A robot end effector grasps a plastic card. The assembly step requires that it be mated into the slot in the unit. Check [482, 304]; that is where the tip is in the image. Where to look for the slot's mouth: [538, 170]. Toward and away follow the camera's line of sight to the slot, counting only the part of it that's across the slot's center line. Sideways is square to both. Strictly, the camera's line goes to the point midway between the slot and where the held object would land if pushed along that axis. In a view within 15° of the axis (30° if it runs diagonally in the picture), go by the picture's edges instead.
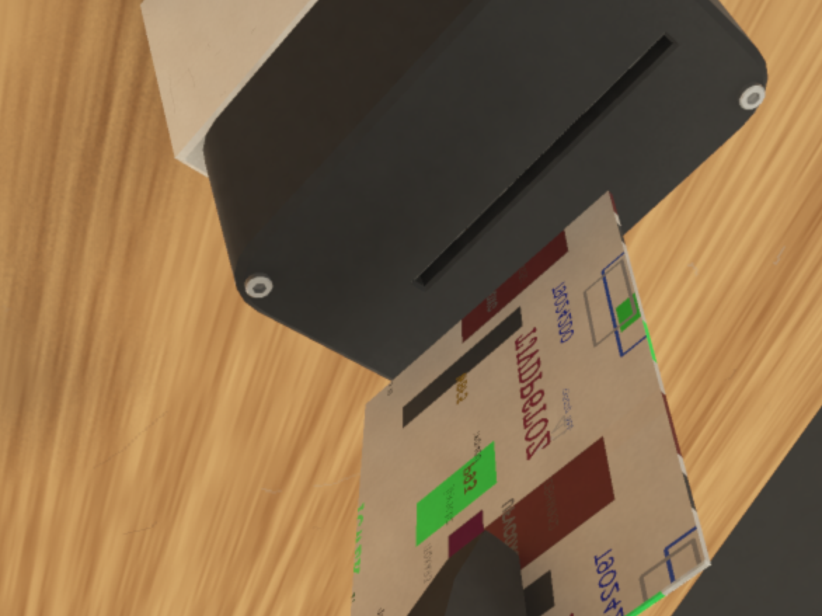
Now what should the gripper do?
Swing the plastic card's tail end 9° right and 17° to the far side, pivoting on its tip. Shift the plastic card 17.2 mm right and 8.9 mm to the near side. Then slide it straight in.
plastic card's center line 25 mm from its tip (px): [487, 389]
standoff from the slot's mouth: 12.5 mm
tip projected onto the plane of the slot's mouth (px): [460, 255]
